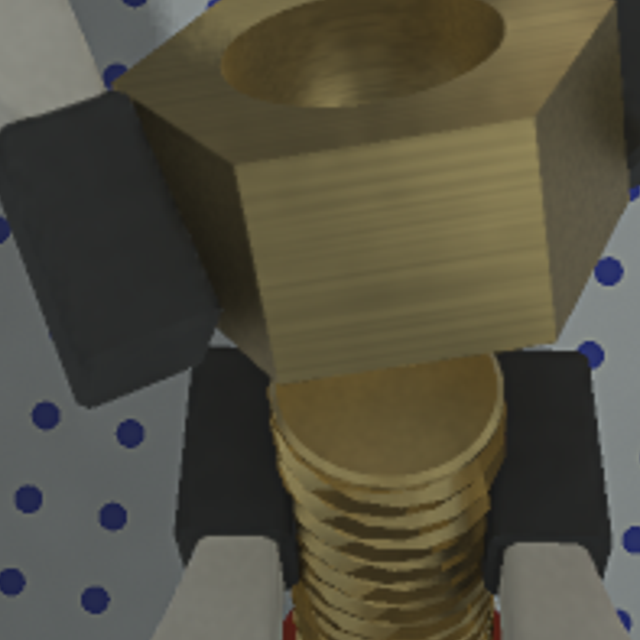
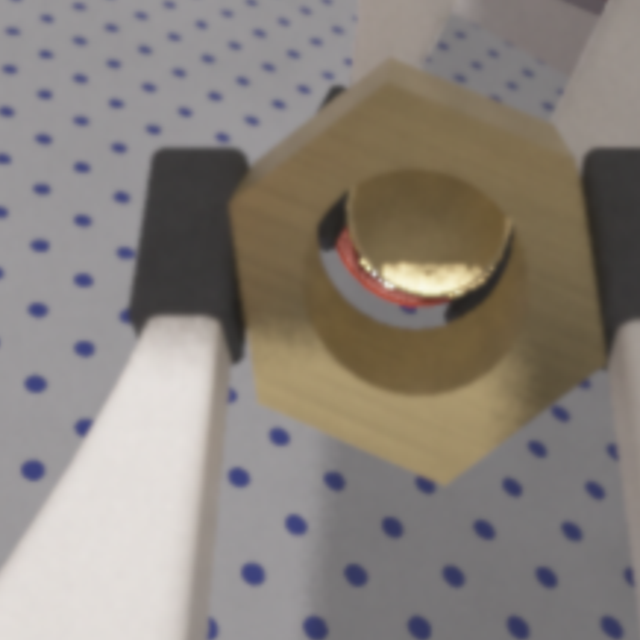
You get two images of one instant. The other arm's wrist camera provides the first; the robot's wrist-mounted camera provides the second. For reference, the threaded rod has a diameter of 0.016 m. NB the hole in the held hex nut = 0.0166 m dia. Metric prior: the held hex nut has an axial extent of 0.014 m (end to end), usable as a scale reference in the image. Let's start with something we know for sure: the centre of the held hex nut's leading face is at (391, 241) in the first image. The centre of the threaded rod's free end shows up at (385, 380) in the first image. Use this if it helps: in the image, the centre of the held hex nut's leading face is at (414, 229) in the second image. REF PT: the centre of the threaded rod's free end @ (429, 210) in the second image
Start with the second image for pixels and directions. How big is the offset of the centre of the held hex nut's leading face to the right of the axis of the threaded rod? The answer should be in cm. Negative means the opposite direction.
-0.2
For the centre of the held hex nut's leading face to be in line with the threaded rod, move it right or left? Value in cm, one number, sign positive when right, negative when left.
0.2
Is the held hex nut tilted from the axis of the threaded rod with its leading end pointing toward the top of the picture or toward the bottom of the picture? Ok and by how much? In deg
15 degrees up
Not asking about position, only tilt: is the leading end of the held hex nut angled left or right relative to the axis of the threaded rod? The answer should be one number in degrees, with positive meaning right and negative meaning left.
1
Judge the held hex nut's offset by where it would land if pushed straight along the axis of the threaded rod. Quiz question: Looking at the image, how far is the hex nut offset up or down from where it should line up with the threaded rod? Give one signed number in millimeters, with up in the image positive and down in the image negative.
-2 mm
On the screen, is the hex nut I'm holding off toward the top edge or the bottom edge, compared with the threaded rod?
bottom
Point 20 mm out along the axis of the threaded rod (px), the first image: (377, 154)
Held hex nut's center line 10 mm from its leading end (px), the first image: (369, 97)
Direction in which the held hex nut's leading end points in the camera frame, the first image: [0.17, 0.91, 0.39]
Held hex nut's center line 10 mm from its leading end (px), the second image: (415, 267)
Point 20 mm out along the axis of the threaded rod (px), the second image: (438, 209)
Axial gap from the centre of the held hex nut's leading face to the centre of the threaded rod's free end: 1.1 cm
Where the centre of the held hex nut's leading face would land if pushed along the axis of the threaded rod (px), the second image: (412, 228)
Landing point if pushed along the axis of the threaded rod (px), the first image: (394, 353)
